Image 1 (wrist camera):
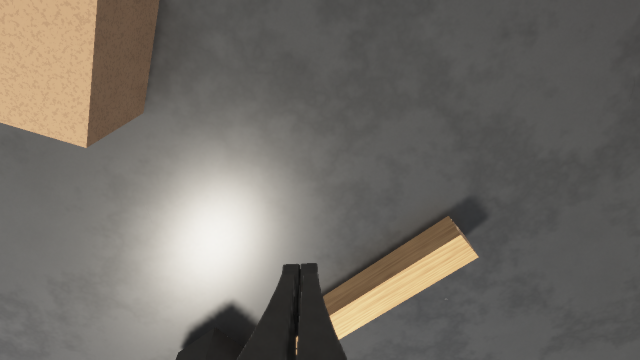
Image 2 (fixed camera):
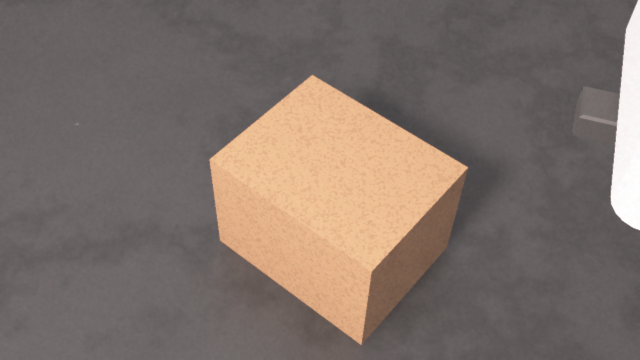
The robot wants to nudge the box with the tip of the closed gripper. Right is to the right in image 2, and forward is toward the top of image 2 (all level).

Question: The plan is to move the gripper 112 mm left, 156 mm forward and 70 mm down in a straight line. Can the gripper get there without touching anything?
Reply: No.
